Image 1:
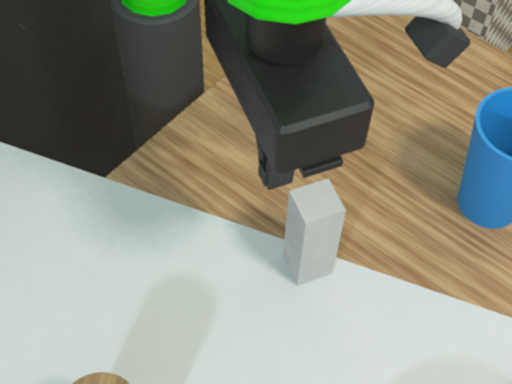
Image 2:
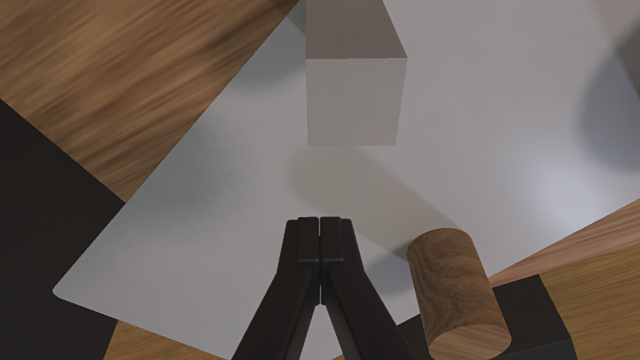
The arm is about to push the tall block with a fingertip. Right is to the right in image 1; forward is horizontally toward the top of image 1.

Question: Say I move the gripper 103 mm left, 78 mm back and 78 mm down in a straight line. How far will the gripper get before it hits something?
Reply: All the way
